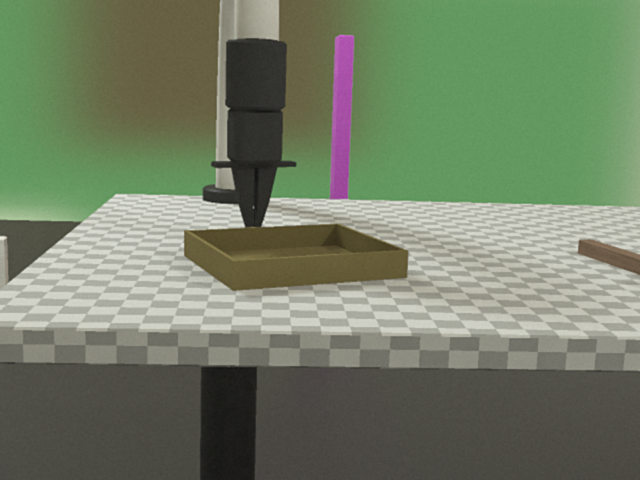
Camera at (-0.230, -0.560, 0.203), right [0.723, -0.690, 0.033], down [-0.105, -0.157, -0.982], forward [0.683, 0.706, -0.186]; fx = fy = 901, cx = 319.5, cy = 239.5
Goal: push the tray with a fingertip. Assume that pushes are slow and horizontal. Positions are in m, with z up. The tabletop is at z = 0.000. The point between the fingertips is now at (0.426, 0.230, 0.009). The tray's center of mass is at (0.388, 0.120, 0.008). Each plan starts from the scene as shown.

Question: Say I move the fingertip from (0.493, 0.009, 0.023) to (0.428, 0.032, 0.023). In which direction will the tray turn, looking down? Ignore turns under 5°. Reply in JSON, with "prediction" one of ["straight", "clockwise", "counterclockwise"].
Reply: {"prediction": "clockwise"}

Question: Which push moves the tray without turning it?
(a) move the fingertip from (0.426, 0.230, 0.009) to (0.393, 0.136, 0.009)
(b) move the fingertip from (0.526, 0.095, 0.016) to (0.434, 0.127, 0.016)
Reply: (a)

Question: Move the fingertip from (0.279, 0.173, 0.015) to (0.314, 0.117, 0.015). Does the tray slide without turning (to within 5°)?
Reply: No

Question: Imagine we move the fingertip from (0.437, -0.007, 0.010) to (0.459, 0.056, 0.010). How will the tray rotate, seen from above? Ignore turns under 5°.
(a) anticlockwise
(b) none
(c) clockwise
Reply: a

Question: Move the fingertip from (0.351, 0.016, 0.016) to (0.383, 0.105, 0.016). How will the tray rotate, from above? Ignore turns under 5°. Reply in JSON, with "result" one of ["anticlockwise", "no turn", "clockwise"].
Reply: {"result": "no turn"}

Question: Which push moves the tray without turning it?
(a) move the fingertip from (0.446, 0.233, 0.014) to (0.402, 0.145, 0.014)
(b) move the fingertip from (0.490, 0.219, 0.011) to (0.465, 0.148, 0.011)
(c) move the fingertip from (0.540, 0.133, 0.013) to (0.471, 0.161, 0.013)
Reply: (a)

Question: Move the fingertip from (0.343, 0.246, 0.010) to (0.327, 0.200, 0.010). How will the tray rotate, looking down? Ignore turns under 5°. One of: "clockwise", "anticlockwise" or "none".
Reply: anticlockwise

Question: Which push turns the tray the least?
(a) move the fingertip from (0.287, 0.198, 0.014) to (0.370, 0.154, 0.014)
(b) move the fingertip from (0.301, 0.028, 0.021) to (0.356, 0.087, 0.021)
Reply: (b)

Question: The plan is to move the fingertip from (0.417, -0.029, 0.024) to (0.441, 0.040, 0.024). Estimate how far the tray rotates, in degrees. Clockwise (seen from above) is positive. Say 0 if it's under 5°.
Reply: -8
